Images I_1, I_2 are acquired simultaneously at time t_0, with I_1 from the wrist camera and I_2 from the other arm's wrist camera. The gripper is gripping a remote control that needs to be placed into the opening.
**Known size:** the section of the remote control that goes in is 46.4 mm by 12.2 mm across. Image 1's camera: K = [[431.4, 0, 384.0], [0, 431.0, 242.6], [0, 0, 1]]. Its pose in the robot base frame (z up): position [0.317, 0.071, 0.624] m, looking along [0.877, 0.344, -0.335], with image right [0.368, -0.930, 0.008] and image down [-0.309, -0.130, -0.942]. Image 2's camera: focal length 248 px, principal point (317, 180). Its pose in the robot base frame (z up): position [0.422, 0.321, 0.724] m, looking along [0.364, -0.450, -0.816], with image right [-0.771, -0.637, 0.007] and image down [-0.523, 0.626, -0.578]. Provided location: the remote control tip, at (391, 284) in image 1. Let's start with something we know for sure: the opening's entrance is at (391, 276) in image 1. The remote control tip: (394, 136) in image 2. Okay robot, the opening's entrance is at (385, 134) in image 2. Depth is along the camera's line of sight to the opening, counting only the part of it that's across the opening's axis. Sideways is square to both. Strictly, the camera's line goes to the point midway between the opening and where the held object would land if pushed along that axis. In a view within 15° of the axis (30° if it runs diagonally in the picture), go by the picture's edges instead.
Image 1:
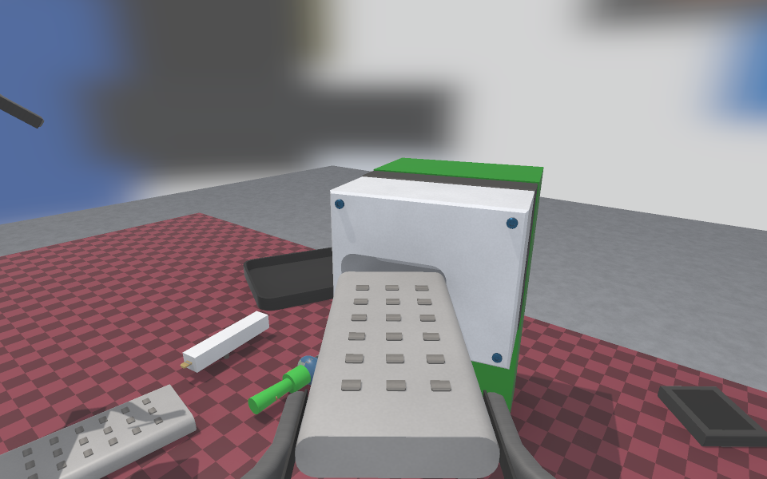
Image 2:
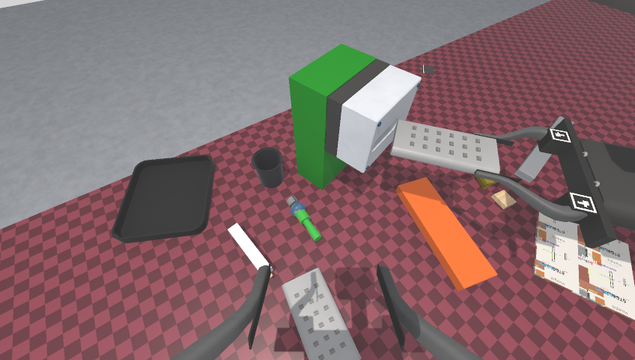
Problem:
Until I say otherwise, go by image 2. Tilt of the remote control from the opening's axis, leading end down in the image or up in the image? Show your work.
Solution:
Leading end at (394, 136)
50 mm back along its center line: (445, 147)
If it were straight, that would be at (441, 160)
The difference has a component of 14.3 px up in the image
At about 1.1 px/mm, that's 14.3 / 1.1 = 13.0 mm
Its tail end leans asin(13.0 / 50) = 15° that way, so its leading end points down in the image
Answer: Down
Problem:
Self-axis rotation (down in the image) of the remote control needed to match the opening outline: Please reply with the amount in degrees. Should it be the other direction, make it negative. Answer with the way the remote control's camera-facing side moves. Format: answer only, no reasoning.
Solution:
0
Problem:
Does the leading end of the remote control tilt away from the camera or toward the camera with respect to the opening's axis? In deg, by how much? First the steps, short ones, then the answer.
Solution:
If it were straight, the remote control would be seen about 78° from end-on
It's seen about 94° from end-on
Its tail end leans 94 - 78 = 16° away from the camera, so its leading end points toward the camera
Answer: Toward, 16°
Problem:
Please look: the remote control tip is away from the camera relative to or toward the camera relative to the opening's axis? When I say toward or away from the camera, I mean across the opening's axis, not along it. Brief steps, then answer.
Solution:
Image 2: leading end at (394, 136), opening at (385, 134)
Image 1: leading end at (391, 284), opening at (391, 276)
Let g be the gap along the axis, d the offset away from image 2's camera, and s the offset downward in image 2
s ≈ -2.4 mm
In image 2 it looks 8.9 mm out along the axis: 0.97 g + 0.24 d = 8.9
In image 1 it looks 2.4 mm across the axis (right is positive): 1.0 d - 0.09 s = 2.4
Solving: g = 8.6 mm, d = 2.2 mm
Answer: Away
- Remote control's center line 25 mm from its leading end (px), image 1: (392, 312)
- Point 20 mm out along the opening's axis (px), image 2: (402, 143)
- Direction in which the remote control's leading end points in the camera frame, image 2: [-0.95, -0.25, 0.18]
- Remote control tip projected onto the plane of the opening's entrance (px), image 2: (386, 132)
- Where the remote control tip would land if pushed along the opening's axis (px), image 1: (398, 277)
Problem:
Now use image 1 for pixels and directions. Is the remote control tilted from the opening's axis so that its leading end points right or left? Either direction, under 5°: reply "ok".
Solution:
Left
